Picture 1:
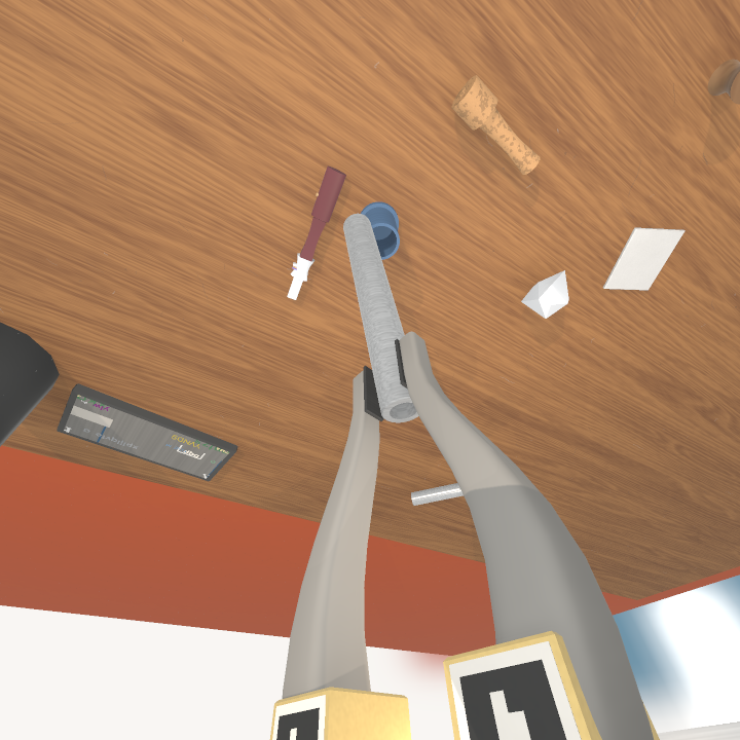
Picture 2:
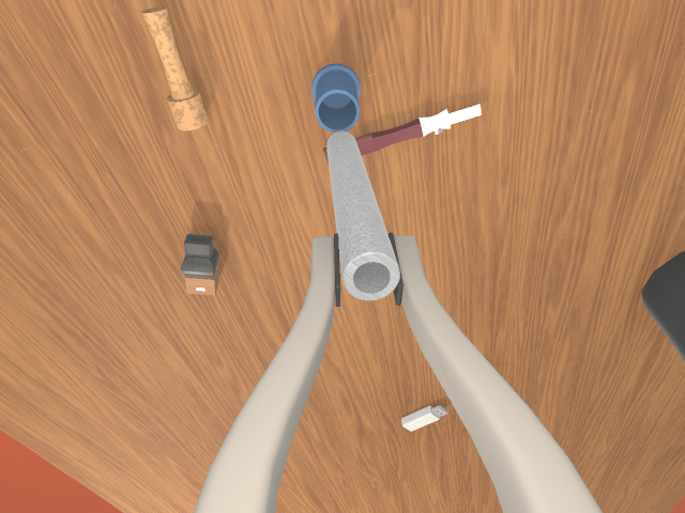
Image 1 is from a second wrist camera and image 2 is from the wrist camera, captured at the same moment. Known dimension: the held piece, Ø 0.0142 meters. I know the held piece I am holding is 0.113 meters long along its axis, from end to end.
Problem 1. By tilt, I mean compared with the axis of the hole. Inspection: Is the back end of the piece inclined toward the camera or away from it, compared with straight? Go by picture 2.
The back end is inclined 11° toward the camera.
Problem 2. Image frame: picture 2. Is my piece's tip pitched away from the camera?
Yes.
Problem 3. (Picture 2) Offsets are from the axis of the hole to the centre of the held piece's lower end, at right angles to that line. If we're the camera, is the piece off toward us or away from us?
away from us
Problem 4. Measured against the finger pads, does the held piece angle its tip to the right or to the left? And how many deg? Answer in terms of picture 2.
left, 2 deg
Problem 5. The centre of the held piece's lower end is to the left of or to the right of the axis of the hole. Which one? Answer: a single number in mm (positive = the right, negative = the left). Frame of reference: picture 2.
+1
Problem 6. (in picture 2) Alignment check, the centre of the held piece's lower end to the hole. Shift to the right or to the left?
left
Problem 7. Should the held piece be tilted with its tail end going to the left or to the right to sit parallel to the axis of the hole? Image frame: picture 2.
left
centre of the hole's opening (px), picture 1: (381, 242)
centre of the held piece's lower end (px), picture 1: (357, 227)
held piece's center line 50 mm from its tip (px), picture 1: (372, 286)
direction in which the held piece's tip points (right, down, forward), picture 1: [-0.15, -0.76, 0.63]
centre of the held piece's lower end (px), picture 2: (341, 146)
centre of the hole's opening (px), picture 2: (337, 112)
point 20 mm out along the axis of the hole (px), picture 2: (338, 131)
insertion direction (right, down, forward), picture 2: [-0.03, -0.66, 0.75]
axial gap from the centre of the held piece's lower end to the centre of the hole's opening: 3 mm
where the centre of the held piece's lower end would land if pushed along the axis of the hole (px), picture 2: (341, 143)
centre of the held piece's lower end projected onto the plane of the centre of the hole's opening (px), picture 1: (357, 225)
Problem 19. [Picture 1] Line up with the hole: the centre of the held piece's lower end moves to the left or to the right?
right
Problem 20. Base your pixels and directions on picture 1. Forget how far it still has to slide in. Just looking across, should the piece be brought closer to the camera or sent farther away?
farther away
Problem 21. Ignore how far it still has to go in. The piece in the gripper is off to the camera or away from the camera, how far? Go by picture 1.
To the camera, 10 mm.
